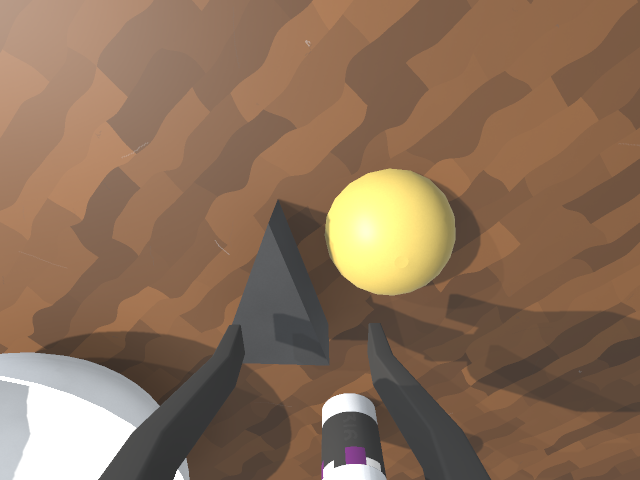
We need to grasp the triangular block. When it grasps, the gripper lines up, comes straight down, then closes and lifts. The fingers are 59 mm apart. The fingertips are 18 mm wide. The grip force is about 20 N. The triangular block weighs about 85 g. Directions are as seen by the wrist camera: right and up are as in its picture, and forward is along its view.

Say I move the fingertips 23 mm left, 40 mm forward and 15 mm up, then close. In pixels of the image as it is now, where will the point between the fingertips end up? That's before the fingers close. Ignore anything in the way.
(269, 293)

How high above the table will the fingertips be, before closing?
10 mm

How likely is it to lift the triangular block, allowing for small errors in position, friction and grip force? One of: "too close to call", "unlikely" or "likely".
likely

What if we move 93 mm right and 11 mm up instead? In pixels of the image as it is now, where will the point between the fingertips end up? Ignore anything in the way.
(502, 316)

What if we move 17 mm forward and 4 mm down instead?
(306, 337)

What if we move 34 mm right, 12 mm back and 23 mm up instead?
(381, 294)

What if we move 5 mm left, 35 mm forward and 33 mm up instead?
(298, 264)

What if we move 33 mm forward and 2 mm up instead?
(307, 317)

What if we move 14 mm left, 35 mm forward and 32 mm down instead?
(283, 375)

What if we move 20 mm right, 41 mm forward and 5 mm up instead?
(342, 310)
